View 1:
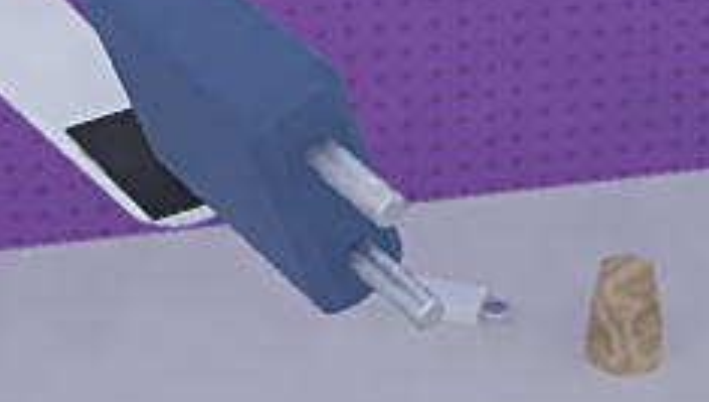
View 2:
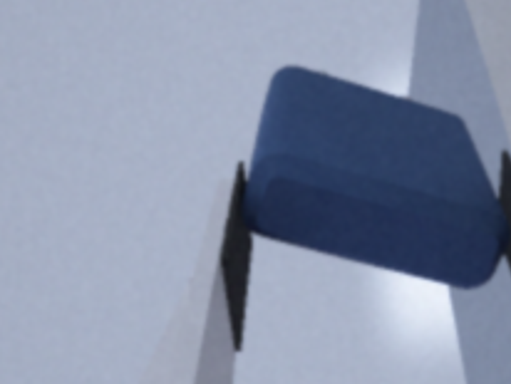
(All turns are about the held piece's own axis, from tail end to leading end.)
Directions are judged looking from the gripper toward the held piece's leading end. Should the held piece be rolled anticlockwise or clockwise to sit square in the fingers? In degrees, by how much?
anticlockwise, 20°
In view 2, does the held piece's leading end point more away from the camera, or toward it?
away
